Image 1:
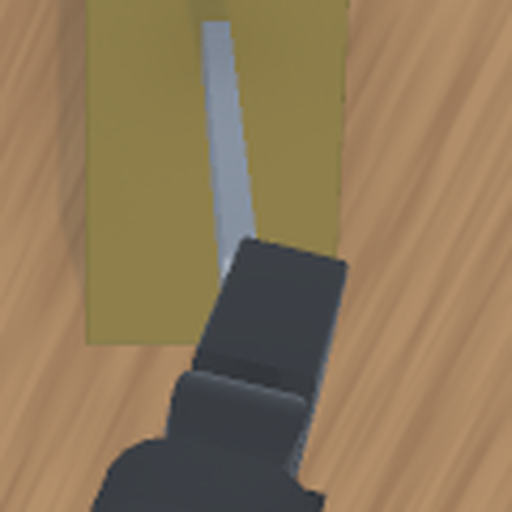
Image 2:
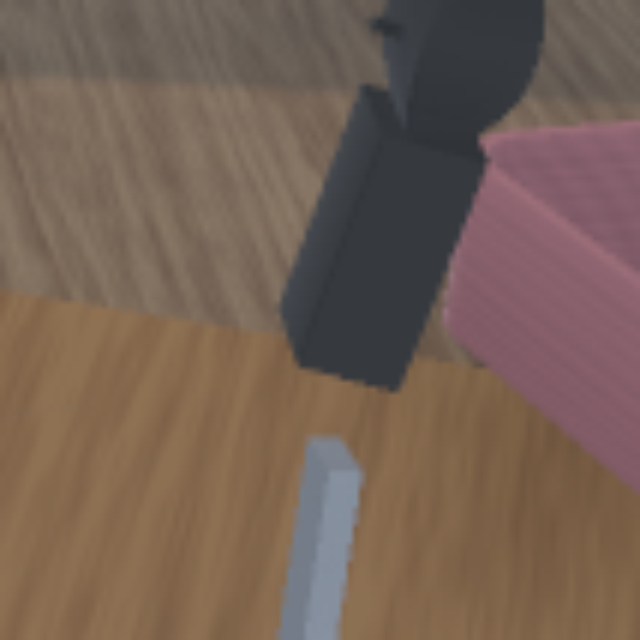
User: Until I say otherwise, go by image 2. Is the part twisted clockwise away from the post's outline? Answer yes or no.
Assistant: Yes
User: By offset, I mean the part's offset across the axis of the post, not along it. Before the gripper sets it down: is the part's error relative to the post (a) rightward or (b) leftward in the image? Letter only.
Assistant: b
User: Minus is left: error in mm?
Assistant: -1.3 mm
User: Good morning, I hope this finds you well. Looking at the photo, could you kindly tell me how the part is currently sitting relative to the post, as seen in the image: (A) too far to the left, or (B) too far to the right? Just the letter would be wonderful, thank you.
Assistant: A
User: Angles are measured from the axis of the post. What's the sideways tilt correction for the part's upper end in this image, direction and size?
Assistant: Left, 11°
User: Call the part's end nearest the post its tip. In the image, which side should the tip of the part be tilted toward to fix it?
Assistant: Right
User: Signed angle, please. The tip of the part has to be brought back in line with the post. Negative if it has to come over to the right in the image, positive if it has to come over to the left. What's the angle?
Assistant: -11°
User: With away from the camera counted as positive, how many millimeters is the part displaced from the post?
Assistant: -4.8 mm
